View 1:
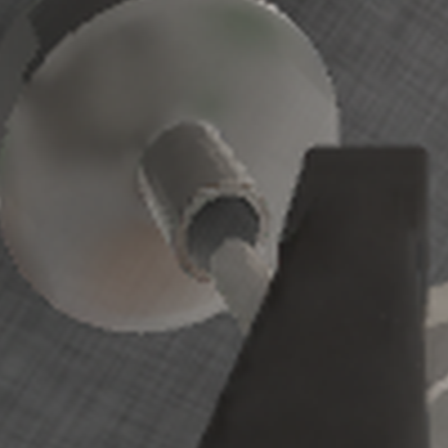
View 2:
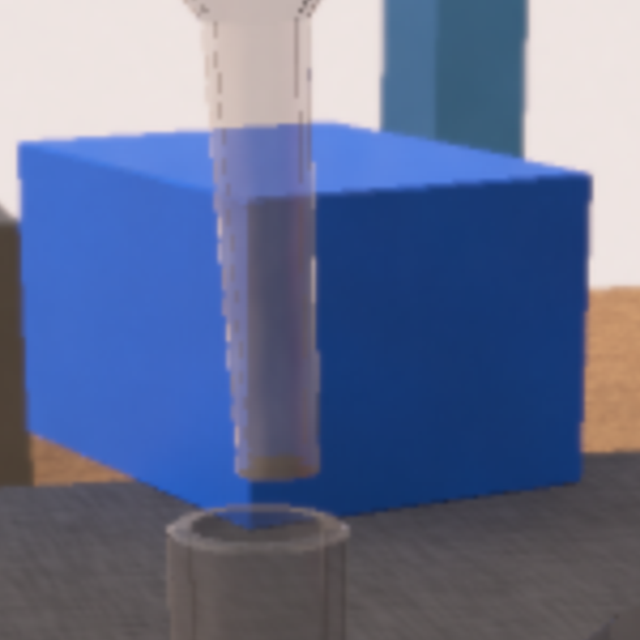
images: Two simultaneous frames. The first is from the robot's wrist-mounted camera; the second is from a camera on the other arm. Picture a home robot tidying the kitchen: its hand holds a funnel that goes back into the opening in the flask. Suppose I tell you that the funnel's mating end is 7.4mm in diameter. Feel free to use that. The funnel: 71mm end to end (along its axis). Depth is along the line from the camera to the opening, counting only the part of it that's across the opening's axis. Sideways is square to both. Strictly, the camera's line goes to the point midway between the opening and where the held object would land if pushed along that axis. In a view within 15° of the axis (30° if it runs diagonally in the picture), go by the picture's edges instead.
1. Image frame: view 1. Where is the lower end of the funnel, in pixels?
(230, 263)
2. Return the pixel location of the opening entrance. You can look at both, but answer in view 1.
(223, 232)
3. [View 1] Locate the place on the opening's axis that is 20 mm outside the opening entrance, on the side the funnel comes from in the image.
(267, 306)
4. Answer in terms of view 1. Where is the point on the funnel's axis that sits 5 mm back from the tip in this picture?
(243, 280)
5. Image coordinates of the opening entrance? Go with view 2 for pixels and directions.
(257, 525)
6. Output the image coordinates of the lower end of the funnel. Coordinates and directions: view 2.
(278, 472)
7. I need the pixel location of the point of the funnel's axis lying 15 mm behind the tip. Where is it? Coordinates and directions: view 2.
(267, 259)
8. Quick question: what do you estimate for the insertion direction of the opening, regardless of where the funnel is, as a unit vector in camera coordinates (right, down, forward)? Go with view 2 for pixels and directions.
[-0.01, 0.92, 0.39]
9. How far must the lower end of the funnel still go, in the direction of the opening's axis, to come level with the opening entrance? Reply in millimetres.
3.5 mm
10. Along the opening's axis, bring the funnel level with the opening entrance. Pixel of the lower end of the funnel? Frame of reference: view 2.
(278, 519)
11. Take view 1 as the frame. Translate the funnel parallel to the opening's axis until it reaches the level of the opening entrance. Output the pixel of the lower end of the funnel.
(223, 251)
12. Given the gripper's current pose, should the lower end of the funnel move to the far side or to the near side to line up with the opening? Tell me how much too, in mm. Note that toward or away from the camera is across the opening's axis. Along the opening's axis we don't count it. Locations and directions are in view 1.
2.1 mm to the near side
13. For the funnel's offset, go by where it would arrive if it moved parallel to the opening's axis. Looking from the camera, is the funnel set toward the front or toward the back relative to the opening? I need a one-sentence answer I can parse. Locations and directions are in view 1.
It is set toward the back.
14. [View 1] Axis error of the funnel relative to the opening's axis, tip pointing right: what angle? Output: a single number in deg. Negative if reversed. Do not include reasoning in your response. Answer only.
-3.1
